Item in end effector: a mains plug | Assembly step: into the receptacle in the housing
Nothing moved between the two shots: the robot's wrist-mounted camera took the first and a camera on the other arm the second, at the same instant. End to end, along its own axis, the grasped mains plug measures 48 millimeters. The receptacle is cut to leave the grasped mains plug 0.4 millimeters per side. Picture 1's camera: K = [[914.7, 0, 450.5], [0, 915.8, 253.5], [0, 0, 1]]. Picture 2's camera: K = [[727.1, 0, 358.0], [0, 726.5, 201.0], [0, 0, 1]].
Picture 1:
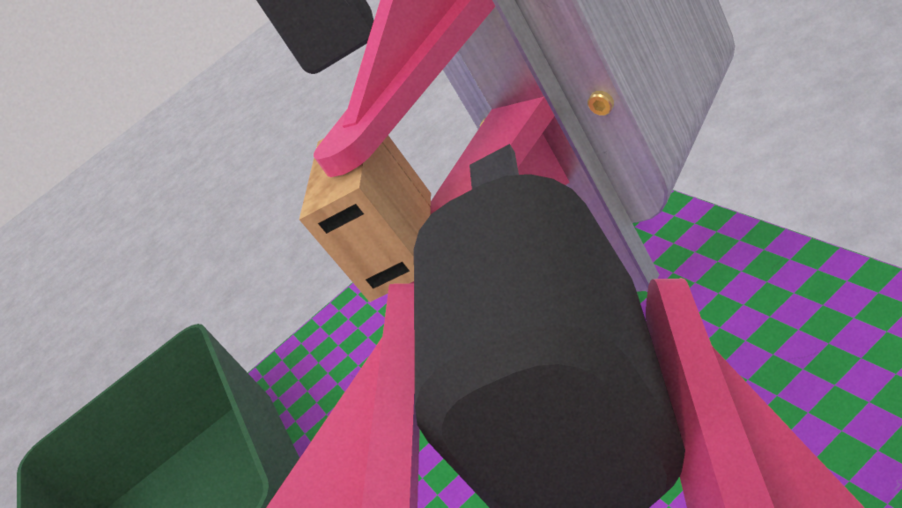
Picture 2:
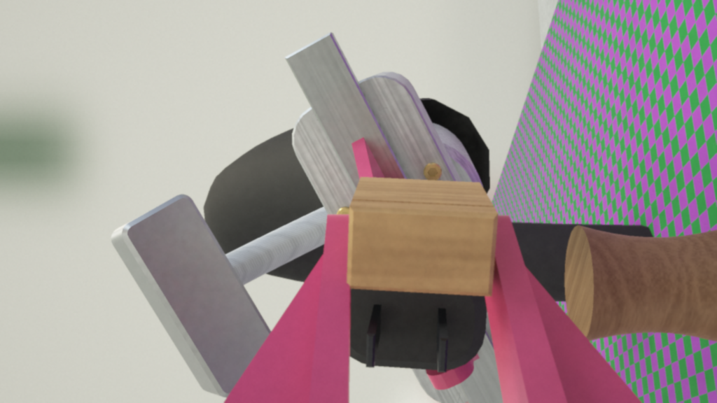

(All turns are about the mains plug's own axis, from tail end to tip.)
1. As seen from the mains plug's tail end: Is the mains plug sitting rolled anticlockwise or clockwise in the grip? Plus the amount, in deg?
Anticlockwise, 30 degrees

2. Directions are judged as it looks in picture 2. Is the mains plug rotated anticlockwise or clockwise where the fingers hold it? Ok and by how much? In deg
Clockwise, 30 degrees

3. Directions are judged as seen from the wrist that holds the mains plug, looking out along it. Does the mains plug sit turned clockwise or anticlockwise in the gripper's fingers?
Anticlockwise
